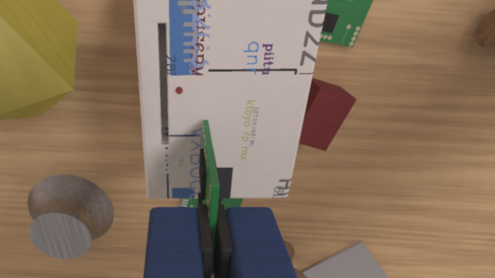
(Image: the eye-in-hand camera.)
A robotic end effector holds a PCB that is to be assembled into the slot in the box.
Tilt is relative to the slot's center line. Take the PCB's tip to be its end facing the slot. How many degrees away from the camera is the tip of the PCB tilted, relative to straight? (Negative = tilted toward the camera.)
2°
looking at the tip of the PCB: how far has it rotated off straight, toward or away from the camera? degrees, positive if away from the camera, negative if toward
+2°
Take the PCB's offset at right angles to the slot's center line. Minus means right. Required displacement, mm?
10 mm
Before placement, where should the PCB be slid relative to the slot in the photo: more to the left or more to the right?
It should be slid more to the left.
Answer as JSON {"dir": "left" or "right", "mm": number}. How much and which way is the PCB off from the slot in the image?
{"dir": "right", "mm": 10}
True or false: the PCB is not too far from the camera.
False
